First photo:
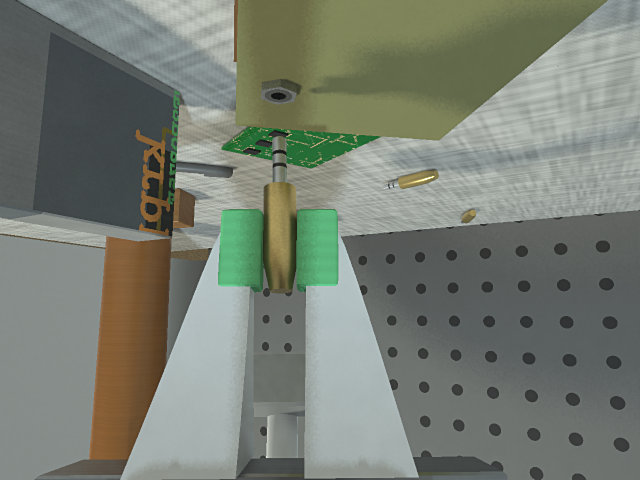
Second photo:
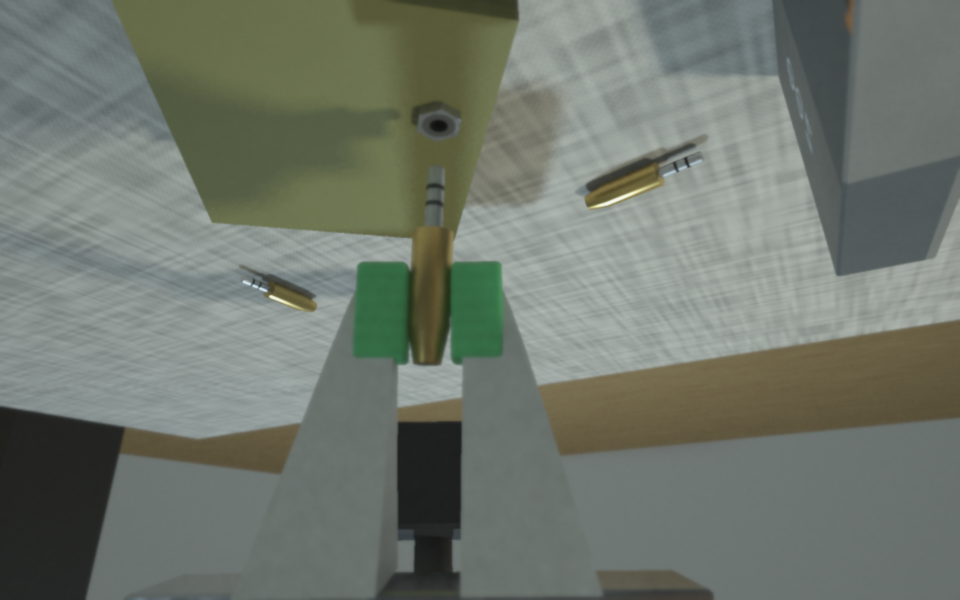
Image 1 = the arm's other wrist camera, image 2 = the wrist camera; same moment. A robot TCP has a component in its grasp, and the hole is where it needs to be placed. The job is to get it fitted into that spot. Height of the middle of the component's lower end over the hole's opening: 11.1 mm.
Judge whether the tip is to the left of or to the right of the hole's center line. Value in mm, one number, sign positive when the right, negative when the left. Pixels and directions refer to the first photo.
+0.4
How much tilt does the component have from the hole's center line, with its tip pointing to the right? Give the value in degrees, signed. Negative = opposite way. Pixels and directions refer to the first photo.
-1
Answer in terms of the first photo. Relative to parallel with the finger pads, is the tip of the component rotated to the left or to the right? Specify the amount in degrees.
left, 2 degrees
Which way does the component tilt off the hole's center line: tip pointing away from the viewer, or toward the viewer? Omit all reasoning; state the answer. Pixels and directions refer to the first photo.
away
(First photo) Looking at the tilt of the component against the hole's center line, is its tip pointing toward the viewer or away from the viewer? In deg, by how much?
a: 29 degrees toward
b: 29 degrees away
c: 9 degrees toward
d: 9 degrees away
d
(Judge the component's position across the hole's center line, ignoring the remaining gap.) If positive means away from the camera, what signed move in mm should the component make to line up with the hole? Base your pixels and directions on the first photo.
-0.7 mm
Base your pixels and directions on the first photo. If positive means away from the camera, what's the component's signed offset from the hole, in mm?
+0.7 mm
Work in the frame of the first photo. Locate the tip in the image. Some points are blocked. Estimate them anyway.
(279, 138)
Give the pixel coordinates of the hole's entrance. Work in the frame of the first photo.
(278, 96)
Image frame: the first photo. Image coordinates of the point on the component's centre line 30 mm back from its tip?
(280, 251)
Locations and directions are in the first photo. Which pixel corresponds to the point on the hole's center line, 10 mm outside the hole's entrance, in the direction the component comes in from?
(277, 133)
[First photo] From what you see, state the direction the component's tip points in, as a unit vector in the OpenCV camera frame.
[-0.04, -0.95, 0.31]
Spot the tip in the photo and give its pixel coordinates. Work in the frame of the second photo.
(436, 167)
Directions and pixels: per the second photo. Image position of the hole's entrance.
(438, 125)
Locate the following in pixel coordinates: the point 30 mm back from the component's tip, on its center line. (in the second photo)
(429, 314)
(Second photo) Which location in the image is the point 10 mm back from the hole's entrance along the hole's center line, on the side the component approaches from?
(438, 165)
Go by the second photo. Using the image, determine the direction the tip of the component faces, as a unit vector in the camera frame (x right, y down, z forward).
[0.02, -0.97, 0.25]
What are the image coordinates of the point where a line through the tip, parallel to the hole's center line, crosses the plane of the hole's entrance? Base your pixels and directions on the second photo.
(437, 123)
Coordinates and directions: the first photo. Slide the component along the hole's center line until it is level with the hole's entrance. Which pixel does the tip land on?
(280, 97)
